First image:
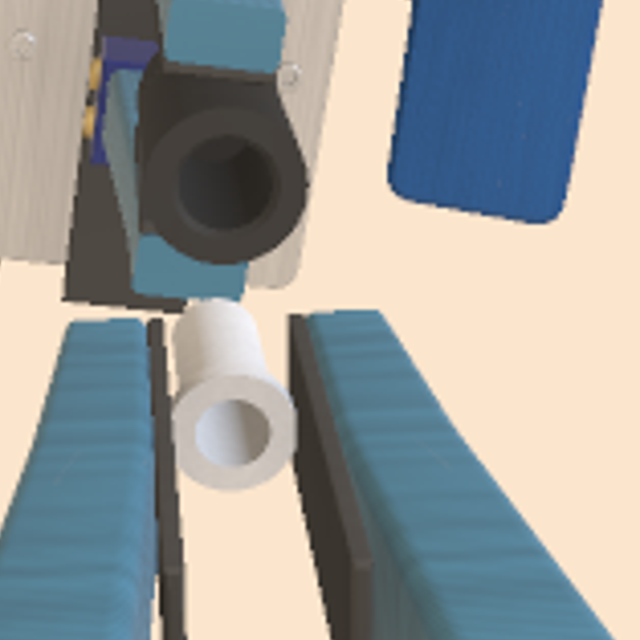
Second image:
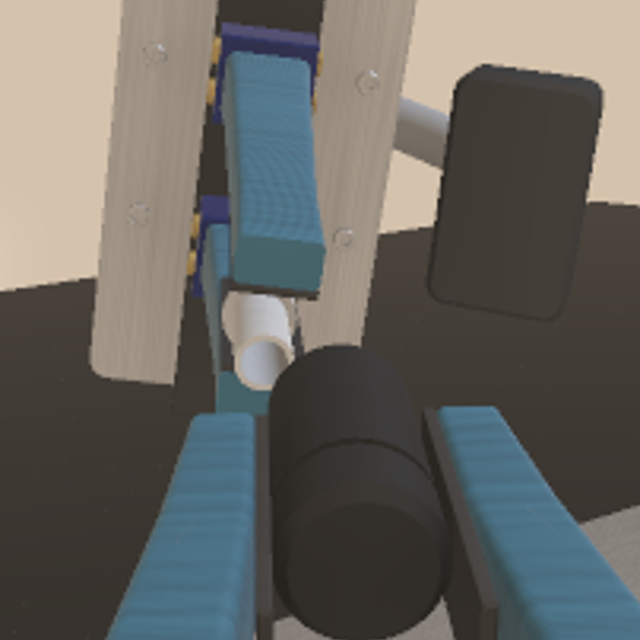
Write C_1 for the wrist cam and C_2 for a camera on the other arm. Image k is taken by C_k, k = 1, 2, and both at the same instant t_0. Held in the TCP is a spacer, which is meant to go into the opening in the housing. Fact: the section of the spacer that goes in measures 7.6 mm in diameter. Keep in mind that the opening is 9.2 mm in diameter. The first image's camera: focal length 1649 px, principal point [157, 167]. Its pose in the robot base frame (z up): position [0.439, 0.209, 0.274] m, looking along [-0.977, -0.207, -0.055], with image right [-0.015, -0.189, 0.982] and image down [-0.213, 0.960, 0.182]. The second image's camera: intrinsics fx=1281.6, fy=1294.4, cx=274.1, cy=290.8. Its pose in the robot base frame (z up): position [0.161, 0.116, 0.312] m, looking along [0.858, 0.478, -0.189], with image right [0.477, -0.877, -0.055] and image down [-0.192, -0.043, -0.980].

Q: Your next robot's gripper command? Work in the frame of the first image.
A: Tilt the spacer's tail end 2.1° closer to the camera, pivoting on its leading end. Move the spacer 4 mm right and 7 mm closer to the camera. Then slide it straight in.
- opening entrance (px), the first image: [226, 187]
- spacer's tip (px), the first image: [214, 337]
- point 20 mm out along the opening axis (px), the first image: [242, 262]
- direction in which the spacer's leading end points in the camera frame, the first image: [-0.05, -0.33, 0.94]
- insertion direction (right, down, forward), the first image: [-0.03, -0.30, 0.95]
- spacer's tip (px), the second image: [264, 363]
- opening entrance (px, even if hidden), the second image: [338, 411]
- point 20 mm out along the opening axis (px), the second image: [328, 345]
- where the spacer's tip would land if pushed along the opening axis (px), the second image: [265, 422]
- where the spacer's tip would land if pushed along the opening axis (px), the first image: [203, 265]
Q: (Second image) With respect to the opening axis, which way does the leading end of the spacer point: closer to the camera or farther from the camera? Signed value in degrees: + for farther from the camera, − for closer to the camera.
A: 1.4
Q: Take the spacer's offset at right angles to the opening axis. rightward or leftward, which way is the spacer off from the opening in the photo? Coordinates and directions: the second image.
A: leftward
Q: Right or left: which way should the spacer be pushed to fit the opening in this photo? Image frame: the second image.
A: It should be pushed to the right.
